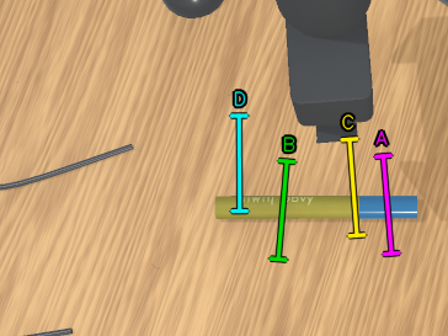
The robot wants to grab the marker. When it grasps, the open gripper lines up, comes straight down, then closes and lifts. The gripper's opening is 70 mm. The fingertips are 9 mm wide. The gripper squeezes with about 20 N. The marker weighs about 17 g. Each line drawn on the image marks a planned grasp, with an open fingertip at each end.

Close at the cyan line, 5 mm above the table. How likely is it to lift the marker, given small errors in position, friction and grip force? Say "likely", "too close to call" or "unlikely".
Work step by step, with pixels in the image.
Open fingertips: (239, 115) and (239, 211)
Way in: a finger hits the marker at (243, 208).
Answer: unlikely
